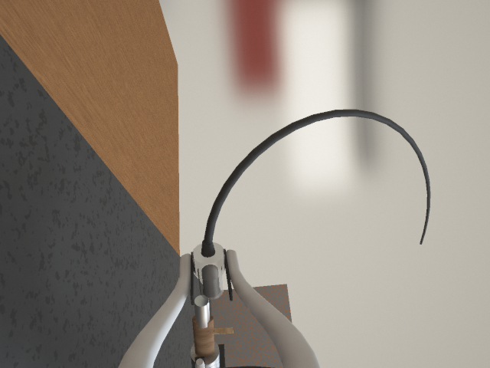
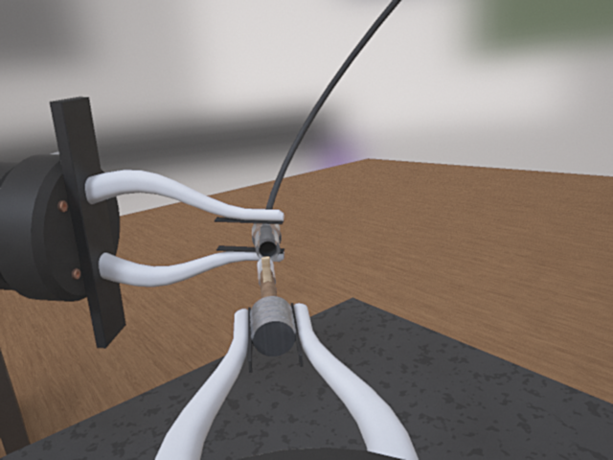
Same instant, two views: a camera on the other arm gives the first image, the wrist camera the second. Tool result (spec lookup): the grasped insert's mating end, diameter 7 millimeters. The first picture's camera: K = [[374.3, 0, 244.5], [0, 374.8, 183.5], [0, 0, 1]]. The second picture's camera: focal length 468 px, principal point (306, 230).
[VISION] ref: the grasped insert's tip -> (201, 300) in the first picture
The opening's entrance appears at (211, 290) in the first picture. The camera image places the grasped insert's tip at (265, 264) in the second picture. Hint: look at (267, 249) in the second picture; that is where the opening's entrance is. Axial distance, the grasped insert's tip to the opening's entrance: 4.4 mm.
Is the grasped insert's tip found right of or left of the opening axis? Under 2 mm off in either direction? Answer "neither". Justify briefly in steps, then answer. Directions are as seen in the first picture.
Tip at (201, 300), opening at (211, 290)
Gap along the axis ≈ 4.4 mm
Pushed straight in, it lands at (200, 294)
Its miss has a component of 11.1 px left
Scale that way ≈ 2.17 px/mm
Offset = 11.1 / 2.17 = 5.1 mm
Answer: left

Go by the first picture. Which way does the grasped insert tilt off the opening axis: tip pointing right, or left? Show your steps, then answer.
Tip at (201, 300)
50 mm back along its center line: (205, 361)
If it were straight, that would be at (208, 363)
The difference has a component of 2.9 px left
At about 1.87 px/mm, that's 2.9 / 1.87 = 1.6 mm
Its rear end leans asin(1.6 / 50) = 2° that way, so its tip points right
Answer: right

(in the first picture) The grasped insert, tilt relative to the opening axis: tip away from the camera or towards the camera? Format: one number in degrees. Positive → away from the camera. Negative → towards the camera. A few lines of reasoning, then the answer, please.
Tip at (201, 300)
50 mm back along its center line: (205, 361)
If it were straight, that would be at (208, 363)
The difference has a component of 1.9 px away from the camera
At about 1.71 px/mm, that's 1.9 / 1.71 = 1.1 mm
Its rear end leans asin(1.1 / 50) = 1° that way, so its tip points towards the camera
Answer: -1

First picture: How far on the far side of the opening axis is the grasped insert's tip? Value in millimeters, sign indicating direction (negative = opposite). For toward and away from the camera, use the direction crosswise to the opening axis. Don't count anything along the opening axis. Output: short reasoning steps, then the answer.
The first picture: tip at (201, 300), opening at (211, 290)
The second picture: tip at (265, 264), opening at (267, 249)
Let g be the gap along the axis, d the offset away from the first picture's camera, and s the offset to the right in the first picture
s ≈ -5.1 mm
In the first picture it looks 4.0 mm out along the axis: 0.67 g - 0.74 d - 0.02 s = 4.0
In the second picture it looks -1.8 mm across the axis (right is positive): 1.0 d + 0.09 s = -1.8
Solving: g = 4.3 mm, d = -1.3 mm
Answer: -1.3

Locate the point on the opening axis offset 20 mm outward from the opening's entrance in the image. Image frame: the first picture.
(214, 318)

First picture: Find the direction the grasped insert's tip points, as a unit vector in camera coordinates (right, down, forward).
[0.02, -0.83, -0.55]

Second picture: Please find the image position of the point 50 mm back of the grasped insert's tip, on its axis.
(273, 330)

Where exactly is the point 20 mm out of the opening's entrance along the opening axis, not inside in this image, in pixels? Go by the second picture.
(269, 269)

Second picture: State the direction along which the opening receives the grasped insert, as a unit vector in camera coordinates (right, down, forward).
[-0.11, -0.35, 0.93]

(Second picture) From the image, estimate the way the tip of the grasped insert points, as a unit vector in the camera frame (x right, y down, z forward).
[-0.13, -0.38, 0.92]

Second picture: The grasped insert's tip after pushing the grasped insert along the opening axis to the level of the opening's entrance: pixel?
(264, 260)

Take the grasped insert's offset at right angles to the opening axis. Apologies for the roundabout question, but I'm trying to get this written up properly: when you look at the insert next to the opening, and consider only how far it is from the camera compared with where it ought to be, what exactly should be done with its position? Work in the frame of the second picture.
Move it closer to the camera

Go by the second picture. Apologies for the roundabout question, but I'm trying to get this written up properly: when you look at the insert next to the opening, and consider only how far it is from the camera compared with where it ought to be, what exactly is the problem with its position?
It's too far from the camera
